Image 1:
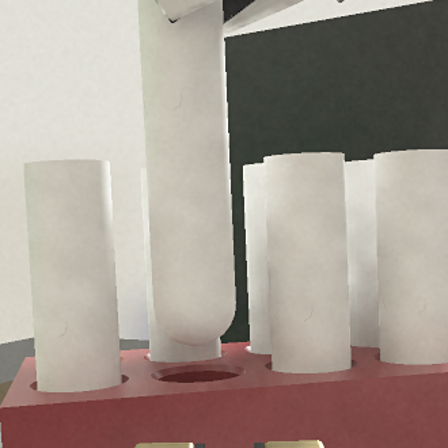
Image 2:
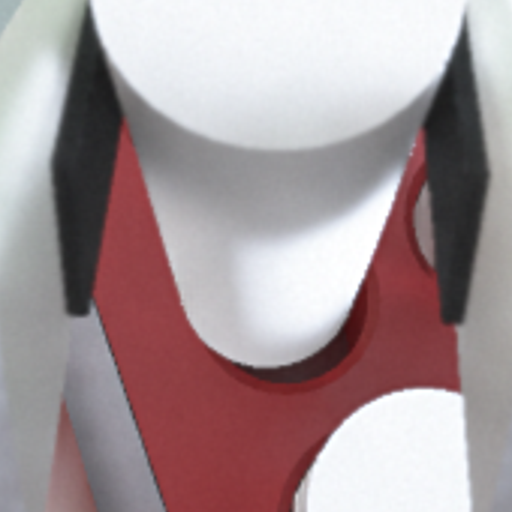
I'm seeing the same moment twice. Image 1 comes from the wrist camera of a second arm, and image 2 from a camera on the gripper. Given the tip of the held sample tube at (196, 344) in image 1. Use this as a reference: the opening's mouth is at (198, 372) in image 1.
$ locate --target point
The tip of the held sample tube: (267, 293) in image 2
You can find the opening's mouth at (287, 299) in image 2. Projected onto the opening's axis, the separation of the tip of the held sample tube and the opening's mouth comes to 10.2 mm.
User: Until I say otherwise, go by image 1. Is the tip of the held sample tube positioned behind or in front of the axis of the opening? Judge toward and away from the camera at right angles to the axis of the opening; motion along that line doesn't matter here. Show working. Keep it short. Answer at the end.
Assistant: Tip at (196, 344), opening at (198, 372)
Gap along the axis ≈ 10.2 mm
Pushed straight in, it lands at (198, 374)
Its miss has a component of 2.0 px toward the viewer
Scale that way ≈ 0.56 px/mm
Offset = 2.0 / 0.56 = 3.6 mm
Answer: in front
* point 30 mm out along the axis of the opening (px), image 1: (194, 284)
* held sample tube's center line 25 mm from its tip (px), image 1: (193, 269)
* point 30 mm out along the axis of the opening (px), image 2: (291, 264)
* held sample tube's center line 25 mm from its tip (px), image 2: (268, 262)
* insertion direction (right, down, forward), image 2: [-0.07, 0.36, 0.93]
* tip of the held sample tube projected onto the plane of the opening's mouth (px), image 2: (266, 303)

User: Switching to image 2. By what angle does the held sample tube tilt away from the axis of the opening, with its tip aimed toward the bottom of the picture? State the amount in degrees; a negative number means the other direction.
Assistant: 0
